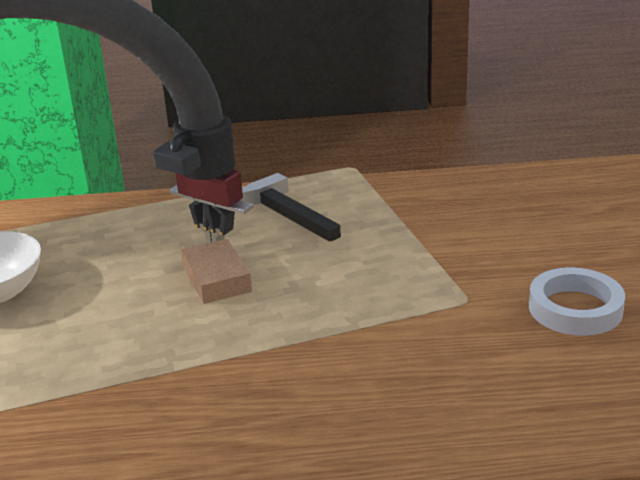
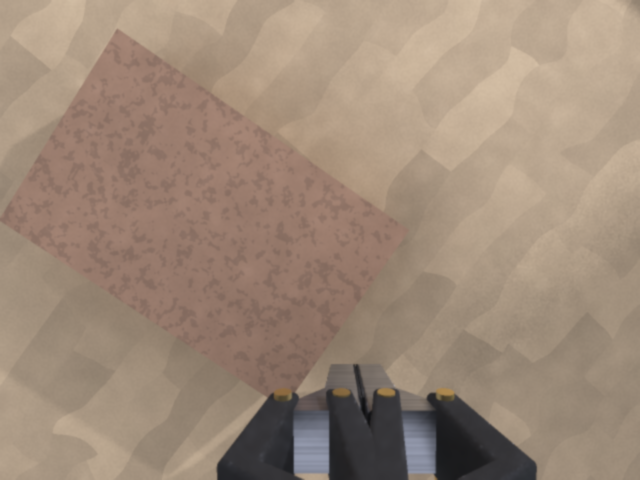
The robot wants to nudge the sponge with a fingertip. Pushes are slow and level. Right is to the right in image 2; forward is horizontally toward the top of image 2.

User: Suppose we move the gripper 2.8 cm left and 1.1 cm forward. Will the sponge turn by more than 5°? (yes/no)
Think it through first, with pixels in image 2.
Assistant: The push goes from [355, 388] to [267, 354].
In image 2, it goes mostly left.
The center of mass is at [215, 222].
The push's line passes below the center of mass.
Pushing left, below the center of mass, turns it clockwise.
Answer: yes
